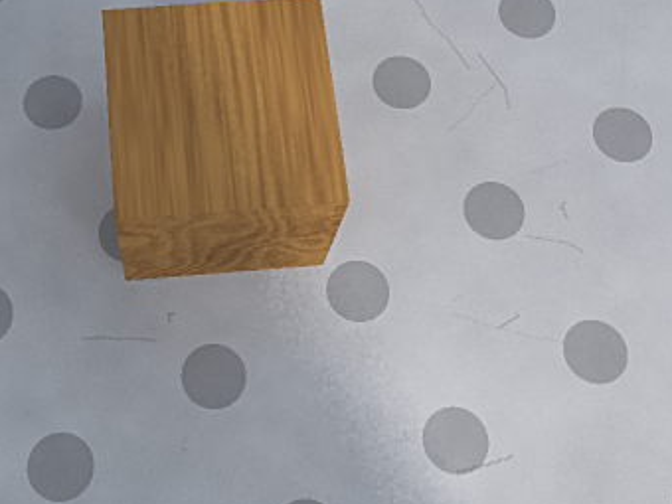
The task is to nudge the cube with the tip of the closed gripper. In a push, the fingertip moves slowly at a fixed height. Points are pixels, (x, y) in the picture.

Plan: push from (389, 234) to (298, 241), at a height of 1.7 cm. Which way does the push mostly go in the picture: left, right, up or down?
left

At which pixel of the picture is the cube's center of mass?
(218, 144)

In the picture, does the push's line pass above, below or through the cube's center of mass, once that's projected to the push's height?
Below it

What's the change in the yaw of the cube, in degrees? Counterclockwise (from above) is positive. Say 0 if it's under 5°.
-14
